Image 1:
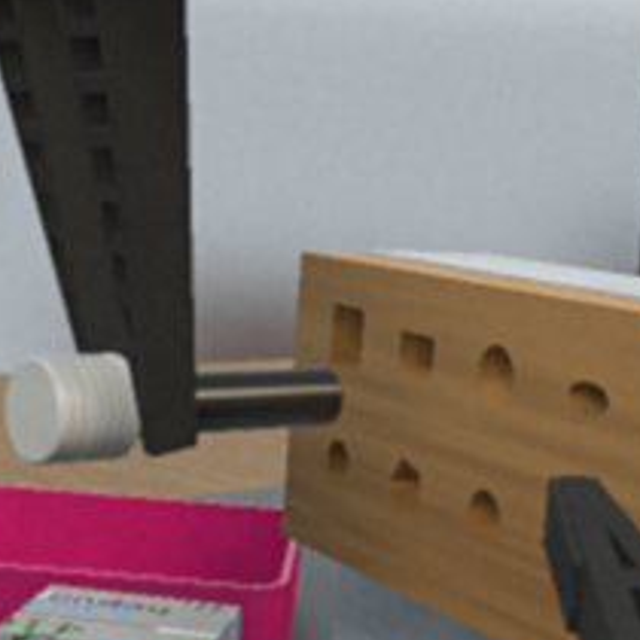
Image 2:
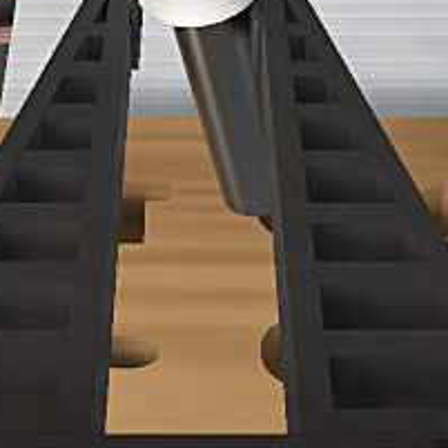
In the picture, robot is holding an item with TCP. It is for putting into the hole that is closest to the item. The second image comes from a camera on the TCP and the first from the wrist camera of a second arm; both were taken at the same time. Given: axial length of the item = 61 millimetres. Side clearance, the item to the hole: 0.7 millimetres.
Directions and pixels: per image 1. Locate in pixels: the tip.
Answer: [329, 396]
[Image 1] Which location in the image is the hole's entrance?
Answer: [495, 375]
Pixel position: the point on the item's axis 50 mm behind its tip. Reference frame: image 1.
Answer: [90, 407]
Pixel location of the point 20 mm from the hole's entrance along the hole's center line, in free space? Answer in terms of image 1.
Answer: [406, 375]
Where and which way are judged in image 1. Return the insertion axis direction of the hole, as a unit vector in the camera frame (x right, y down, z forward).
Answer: [0.89, 0.01, 0.46]
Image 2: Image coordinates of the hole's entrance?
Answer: [295, 351]
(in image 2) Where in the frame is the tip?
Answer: [256, 192]
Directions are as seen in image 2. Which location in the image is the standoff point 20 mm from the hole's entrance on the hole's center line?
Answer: [301, 285]
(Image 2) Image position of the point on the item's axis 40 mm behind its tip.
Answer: [208, 8]
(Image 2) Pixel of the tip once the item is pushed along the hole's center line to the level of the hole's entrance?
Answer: [249, 337]
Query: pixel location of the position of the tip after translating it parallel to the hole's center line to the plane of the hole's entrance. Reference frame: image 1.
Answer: [517, 395]
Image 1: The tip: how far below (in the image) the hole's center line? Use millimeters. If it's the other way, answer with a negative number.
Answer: 3.8
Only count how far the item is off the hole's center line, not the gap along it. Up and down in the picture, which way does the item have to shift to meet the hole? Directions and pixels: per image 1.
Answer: Up
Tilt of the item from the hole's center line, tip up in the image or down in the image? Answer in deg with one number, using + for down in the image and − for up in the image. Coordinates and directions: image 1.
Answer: -1.7
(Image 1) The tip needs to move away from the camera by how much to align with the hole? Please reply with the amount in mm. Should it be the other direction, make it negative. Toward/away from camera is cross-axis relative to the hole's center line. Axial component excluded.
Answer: 7.1
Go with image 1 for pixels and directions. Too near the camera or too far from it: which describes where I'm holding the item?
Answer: Too near the camera.
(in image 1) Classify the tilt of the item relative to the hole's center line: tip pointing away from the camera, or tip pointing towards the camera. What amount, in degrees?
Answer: Away, 10.5°
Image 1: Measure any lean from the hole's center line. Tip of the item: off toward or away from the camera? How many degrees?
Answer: Away, 10.5°
